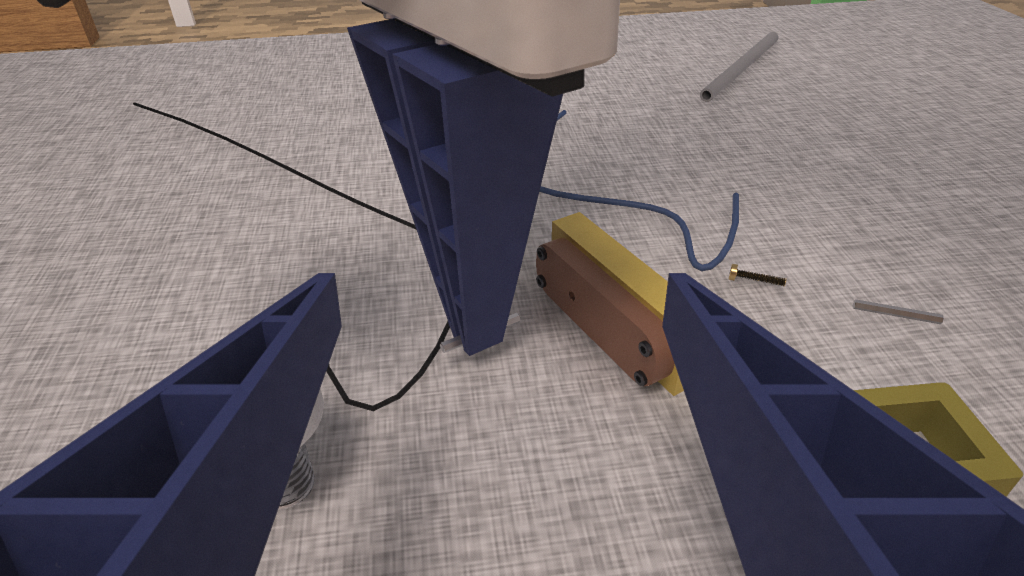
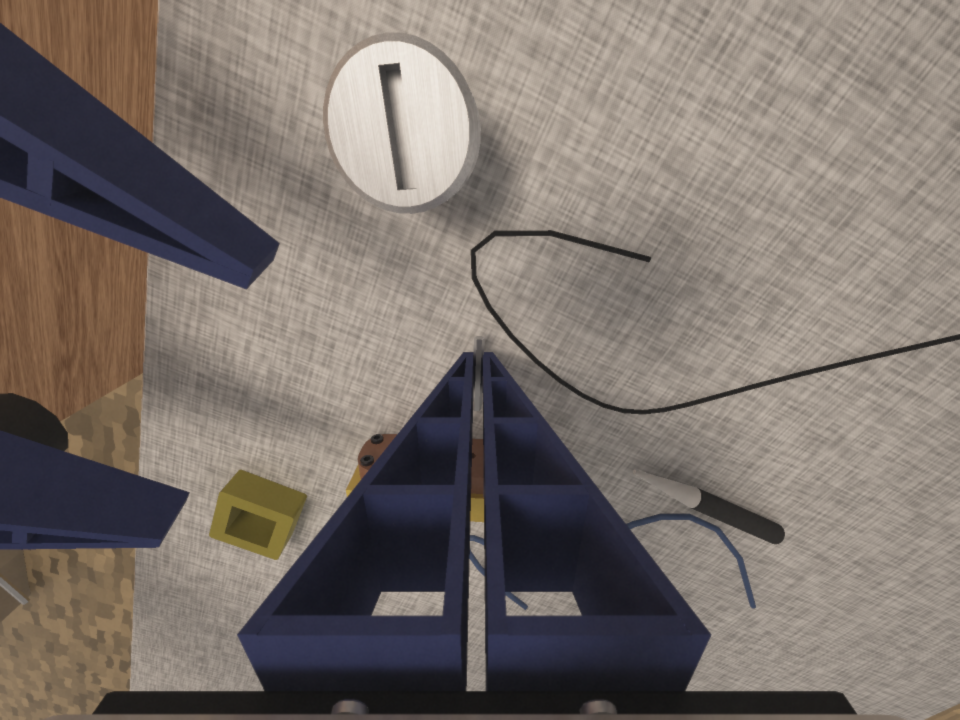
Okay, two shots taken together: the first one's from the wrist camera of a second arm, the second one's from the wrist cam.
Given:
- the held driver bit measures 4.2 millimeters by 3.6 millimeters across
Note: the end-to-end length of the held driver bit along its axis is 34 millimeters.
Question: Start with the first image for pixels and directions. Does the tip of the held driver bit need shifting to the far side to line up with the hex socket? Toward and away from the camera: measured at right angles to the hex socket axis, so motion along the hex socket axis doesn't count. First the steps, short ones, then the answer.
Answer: The first image: tip at (518, 317), hex socket at (571, 295)
The second image: tip at (476, 409), hex socket at (471, 455)
Let g be the gap along the axis, d the offset away from the first image's camera, and s the offset downward in the first image
s ≈ 0.0 mm
In the first image it looks 22.8 mm out along the axis: 0.89 g + 0.47 d = 22.8
In the second image it looks 1.9 mm across the axis (right is positive): 0.74 d - 0.68 s = 1.9
Solving: g = 24.3 mm, d = 2.6 mm
Answer: No

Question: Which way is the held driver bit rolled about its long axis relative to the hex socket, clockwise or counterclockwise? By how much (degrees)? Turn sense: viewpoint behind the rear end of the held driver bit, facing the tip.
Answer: Can't tell exactly from this view: somewhere between 11° clockwise and 19° counterclockwise. A closer look or another angle would help.
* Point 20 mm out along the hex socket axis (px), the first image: (530, 312)
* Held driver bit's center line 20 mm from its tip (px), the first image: (474, 335)
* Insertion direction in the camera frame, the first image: [0.86, -0.33, 0.39]
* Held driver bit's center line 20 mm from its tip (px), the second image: (478, 368)
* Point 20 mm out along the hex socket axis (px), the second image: (472, 419)
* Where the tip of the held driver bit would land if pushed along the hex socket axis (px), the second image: (475, 453)
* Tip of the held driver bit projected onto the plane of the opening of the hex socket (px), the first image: (569, 296)
